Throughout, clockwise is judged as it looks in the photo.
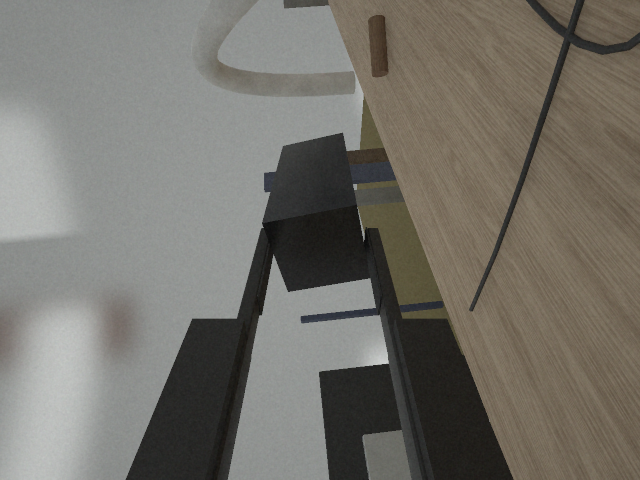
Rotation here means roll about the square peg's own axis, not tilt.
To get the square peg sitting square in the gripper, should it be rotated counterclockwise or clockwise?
clockwise
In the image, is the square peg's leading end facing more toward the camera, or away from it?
away
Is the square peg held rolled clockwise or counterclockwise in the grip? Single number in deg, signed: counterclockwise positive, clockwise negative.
13
